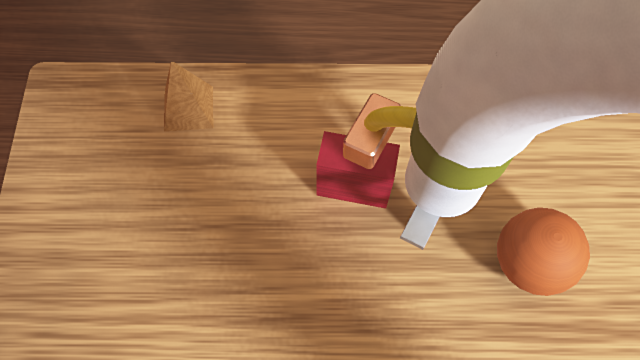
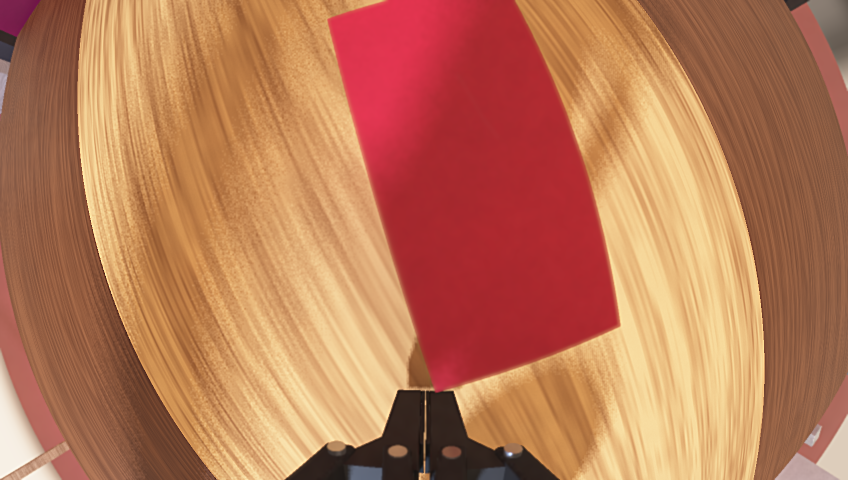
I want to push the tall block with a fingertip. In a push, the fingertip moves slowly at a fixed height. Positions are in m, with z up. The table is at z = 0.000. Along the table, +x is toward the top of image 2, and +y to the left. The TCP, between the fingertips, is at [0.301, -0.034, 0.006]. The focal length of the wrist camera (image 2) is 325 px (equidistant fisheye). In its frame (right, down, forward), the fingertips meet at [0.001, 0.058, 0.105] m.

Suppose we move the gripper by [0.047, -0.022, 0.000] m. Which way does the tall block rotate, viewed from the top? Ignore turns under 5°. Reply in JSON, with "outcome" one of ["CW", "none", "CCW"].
{"outcome": "CCW"}
